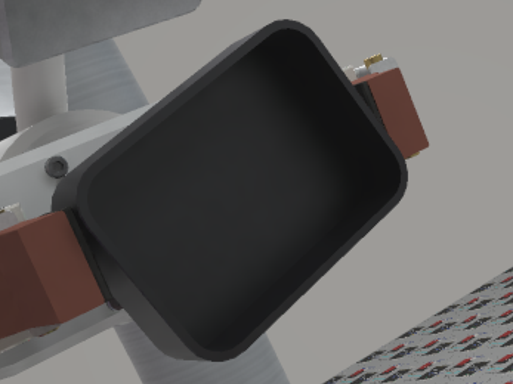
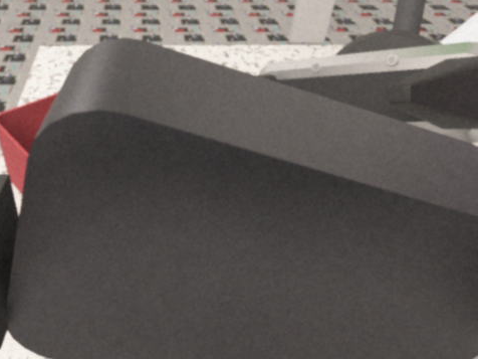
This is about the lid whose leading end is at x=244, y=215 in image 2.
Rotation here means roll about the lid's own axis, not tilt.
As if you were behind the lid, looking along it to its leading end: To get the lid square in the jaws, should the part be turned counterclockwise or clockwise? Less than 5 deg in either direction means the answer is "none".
counterclockwise
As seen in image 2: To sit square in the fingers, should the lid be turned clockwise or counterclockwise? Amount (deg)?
counterclockwise, 16 deg
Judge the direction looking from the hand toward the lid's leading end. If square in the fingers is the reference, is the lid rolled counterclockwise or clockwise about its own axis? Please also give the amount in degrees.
clockwise, 16 deg
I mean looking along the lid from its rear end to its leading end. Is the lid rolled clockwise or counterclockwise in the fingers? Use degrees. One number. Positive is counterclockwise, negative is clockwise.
-16
